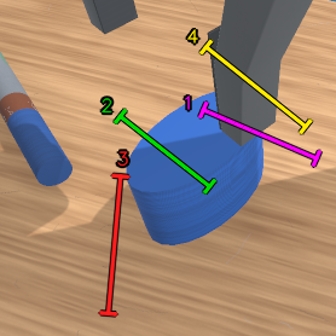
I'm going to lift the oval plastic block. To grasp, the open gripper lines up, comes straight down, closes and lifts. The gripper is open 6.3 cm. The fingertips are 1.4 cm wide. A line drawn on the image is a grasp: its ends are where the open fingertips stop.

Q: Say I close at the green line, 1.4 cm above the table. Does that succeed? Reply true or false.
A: false
